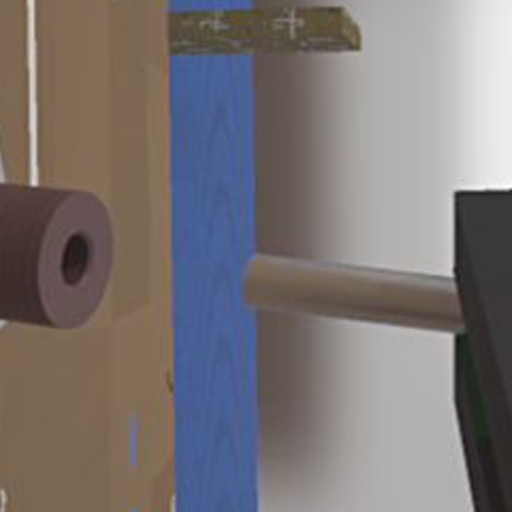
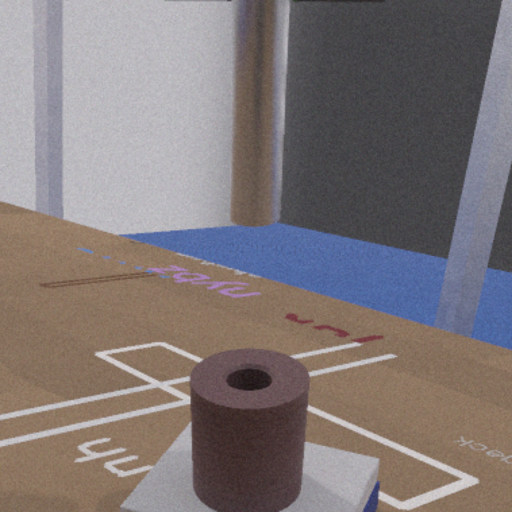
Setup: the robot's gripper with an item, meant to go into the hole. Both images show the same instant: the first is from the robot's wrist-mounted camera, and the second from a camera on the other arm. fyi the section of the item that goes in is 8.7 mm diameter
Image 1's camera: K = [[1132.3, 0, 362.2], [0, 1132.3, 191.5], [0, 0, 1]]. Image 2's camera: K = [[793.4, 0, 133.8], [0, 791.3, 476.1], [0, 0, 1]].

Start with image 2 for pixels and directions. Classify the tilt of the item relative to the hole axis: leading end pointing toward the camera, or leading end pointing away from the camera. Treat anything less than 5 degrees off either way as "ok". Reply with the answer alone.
ok
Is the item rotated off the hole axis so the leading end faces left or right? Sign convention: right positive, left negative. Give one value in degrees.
0
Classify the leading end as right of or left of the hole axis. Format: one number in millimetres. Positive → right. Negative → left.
0.3
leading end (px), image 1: (253, 280)
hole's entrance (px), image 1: (78, 260)
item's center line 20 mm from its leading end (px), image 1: (371, 295)
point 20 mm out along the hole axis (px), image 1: (185, 273)
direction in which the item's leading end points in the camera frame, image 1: [-0.95, -0.09, 0.29]
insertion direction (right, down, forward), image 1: [-0.95, -0.09, 0.29]
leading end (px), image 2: (255, 217)
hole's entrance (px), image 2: (249, 376)
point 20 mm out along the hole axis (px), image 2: (251, 282)
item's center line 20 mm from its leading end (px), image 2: (258, 94)
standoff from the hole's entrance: 31.8 mm
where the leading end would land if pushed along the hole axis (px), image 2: (251, 375)
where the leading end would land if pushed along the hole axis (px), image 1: (80, 259)
